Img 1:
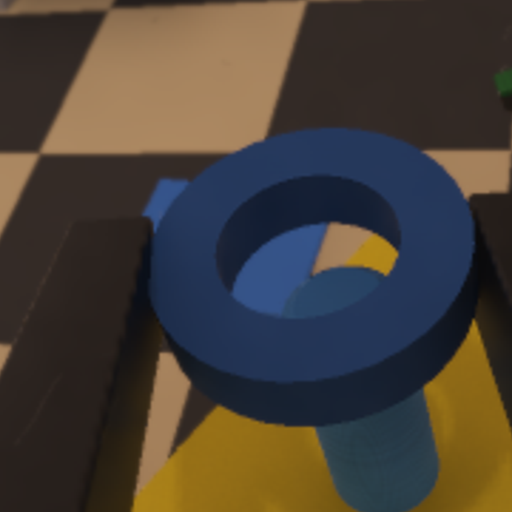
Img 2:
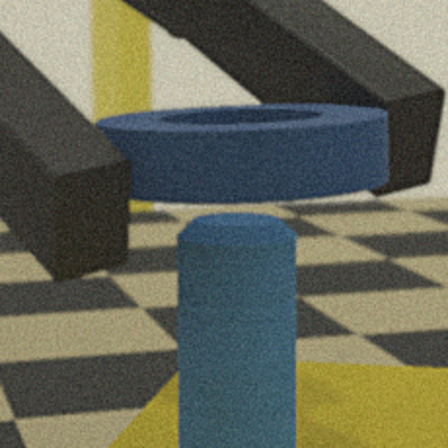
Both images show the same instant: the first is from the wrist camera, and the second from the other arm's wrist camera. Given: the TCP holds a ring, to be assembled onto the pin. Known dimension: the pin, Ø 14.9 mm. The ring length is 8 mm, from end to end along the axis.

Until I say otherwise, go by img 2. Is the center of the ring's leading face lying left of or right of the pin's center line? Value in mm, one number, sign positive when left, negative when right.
-0.9
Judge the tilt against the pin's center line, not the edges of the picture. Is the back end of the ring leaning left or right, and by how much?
Left, 2°
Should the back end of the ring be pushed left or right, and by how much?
Right, 2°
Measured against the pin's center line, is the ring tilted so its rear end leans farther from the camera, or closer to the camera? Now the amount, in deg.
0°
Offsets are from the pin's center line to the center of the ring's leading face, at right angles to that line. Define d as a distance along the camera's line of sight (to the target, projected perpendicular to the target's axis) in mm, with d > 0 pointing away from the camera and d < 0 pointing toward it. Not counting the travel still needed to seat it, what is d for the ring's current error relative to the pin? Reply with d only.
1.9
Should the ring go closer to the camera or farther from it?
Closer
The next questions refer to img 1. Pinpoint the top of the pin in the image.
(339, 303)
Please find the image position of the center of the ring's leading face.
(319, 290)
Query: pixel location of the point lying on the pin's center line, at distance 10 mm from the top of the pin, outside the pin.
(323, 246)
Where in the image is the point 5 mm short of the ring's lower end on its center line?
(311, 262)
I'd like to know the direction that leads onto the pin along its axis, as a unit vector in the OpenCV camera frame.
[0.22, 0.71, 0.66]
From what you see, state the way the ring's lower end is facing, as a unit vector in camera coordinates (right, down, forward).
[0.19, 0.71, 0.68]
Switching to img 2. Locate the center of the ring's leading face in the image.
(243, 183)
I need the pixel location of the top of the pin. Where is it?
(236, 219)
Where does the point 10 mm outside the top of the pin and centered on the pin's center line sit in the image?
(236, 138)
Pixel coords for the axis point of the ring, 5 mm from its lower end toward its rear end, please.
(242, 143)
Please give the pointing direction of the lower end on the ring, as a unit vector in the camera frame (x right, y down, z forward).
[0.03, 0.99, 0.15]
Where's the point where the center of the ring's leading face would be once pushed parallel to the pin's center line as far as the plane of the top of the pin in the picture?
(243, 216)
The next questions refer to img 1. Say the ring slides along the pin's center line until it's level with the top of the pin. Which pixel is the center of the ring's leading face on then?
(325, 313)
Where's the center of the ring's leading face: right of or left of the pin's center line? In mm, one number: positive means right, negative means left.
-1.9
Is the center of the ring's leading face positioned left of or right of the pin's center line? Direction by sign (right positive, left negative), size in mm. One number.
-1.9
